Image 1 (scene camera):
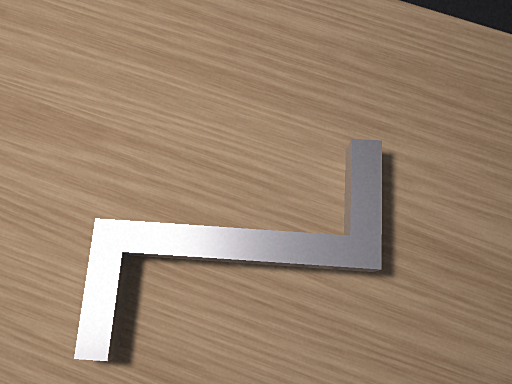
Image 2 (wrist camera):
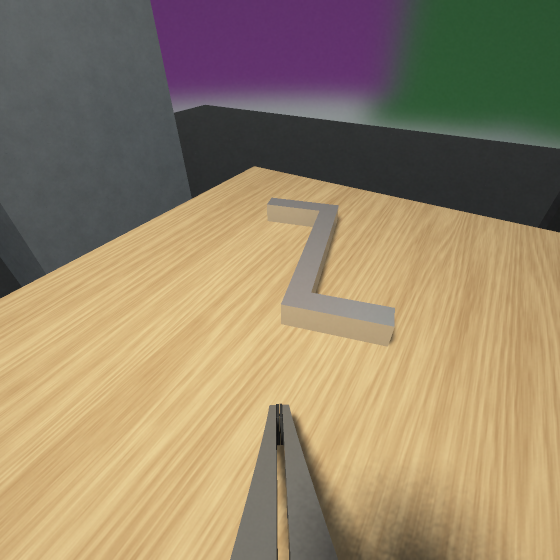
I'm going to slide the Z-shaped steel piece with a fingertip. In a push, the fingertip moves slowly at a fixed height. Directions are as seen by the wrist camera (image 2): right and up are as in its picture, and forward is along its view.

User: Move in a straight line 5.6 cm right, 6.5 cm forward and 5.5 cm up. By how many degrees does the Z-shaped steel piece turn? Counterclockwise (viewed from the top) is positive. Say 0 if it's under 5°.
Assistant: 13

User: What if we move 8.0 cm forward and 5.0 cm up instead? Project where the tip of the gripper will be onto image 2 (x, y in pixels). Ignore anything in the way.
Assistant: (279, 299)
